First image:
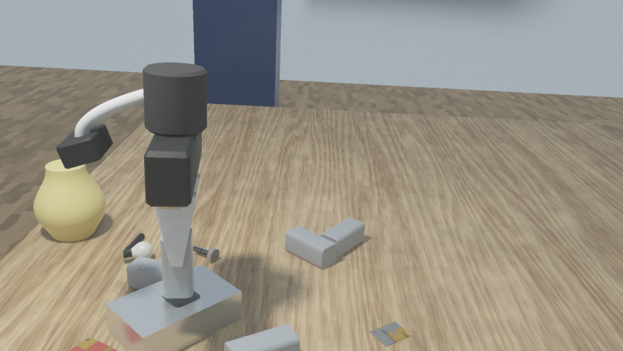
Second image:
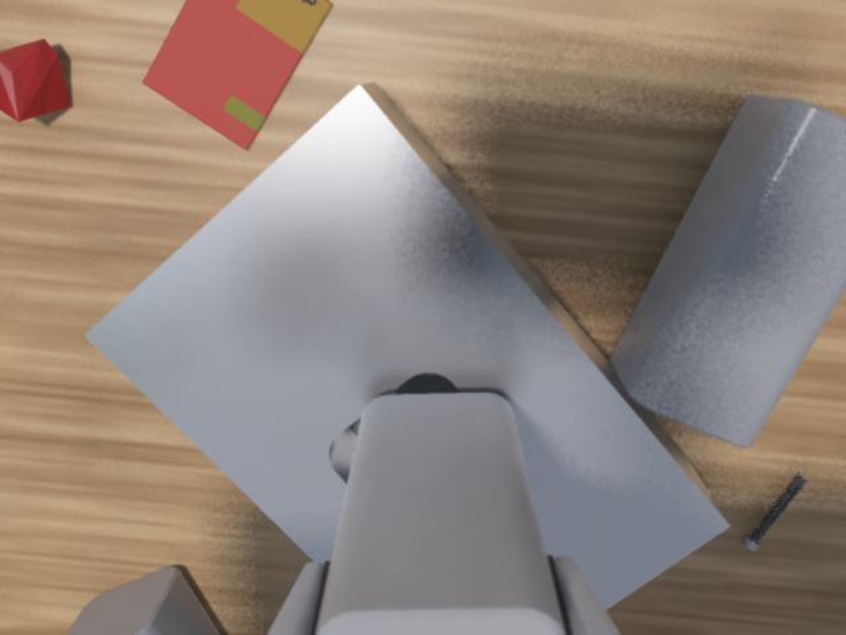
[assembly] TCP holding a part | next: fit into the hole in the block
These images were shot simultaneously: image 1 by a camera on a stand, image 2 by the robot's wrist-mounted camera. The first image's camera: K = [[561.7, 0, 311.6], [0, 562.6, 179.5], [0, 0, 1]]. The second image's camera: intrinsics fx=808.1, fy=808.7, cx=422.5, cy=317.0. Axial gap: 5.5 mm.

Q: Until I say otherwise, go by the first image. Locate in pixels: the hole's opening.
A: (181, 296)
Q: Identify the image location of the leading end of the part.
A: (179, 290)
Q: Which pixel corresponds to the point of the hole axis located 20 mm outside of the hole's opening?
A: (180, 281)
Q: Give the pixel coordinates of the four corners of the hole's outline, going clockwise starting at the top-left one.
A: (160, 295), (185, 284), (202, 297), (176, 309)
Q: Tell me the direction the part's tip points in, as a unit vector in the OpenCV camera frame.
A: [-0.04, 0.93, 0.37]
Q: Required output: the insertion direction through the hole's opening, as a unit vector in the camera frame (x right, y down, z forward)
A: [-0.05, 0.92, 0.38]
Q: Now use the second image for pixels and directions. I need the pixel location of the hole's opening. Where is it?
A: (423, 461)
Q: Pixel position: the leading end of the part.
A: (438, 462)
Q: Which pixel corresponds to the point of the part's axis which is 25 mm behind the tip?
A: (439, 525)
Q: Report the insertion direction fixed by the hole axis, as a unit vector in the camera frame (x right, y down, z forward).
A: [0.02, -0.30, 0.96]
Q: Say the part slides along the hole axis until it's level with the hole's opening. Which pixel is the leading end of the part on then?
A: (438, 450)
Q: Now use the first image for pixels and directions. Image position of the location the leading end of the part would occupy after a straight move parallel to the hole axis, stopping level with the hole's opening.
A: (179, 294)
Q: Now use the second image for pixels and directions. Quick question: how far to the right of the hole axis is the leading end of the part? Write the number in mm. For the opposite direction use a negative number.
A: 3.3
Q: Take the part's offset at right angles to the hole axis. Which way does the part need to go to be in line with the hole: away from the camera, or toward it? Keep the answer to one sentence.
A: It needs to go away from the camera.
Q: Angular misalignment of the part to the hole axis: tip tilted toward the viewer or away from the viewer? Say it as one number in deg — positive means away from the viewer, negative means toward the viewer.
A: 0
